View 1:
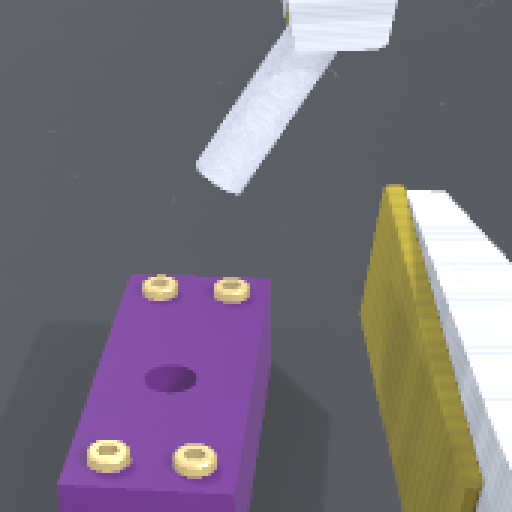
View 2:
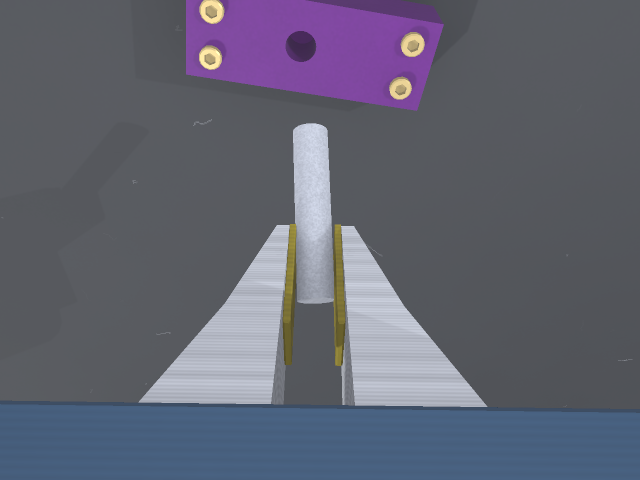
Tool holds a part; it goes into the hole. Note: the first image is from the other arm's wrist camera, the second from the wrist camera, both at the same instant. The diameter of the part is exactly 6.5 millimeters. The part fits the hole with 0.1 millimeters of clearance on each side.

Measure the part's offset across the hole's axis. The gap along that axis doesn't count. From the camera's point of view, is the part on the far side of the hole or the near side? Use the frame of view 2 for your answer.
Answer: The far side

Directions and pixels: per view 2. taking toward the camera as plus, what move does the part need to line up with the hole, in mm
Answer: +6.5 mm

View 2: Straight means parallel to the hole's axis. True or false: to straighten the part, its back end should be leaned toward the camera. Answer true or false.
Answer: true
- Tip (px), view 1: (217, 177)
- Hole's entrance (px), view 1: (170, 378)
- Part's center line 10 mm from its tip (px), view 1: (264, 109)
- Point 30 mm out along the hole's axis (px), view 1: (161, 158)
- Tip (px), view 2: (310, 131)
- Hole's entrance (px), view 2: (300, 46)
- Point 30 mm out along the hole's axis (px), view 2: (295, 107)
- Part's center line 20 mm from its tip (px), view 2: (313, 233)
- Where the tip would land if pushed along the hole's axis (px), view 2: (312, 76)
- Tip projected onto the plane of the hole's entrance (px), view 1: (222, 367)

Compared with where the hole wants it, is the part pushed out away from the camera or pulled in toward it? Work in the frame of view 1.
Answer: Pushed out

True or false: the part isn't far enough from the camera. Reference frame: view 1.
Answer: False

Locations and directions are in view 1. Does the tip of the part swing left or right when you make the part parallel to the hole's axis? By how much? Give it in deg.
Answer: 34 degrees right

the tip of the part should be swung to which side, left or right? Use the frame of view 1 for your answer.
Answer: right
